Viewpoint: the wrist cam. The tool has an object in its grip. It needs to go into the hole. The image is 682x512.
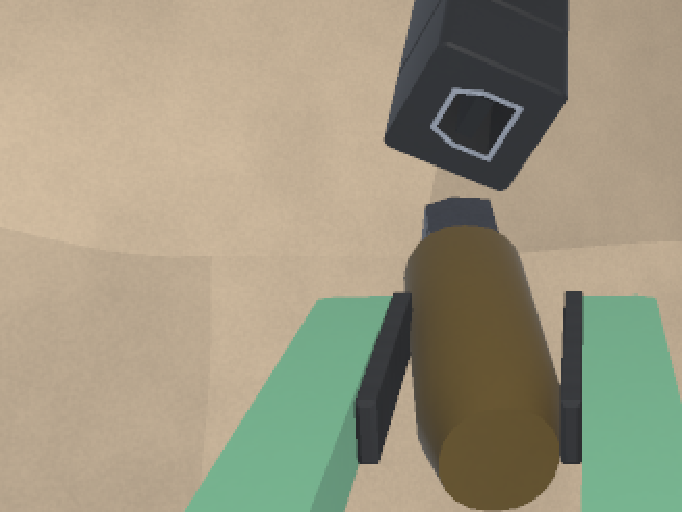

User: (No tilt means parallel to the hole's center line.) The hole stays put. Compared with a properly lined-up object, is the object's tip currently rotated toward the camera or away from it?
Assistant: The tip is rotated 20° away from the camera.
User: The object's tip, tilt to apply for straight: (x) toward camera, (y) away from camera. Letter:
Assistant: x
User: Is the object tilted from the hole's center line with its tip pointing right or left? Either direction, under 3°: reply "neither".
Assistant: Left
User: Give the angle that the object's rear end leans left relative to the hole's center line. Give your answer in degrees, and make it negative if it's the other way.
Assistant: -8
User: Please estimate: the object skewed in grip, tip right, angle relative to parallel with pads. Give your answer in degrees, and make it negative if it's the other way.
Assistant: -11
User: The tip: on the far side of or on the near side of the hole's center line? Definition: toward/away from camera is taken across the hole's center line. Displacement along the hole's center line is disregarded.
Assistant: Far side
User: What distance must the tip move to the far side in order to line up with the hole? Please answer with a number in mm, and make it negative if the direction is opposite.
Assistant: -5.6
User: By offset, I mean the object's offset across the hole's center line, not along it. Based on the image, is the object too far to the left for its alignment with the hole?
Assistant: Yes
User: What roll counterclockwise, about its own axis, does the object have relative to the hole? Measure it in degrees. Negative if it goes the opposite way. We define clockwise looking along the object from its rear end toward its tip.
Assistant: +20
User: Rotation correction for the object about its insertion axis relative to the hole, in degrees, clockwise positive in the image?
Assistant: +20
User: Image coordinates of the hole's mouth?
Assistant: (474, 121)
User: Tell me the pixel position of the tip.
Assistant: (454, 228)
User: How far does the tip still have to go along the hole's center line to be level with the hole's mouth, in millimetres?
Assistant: 13.2 mm
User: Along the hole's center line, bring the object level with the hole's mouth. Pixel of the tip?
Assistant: (463, 155)
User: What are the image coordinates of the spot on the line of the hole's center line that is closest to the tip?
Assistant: (465, 193)
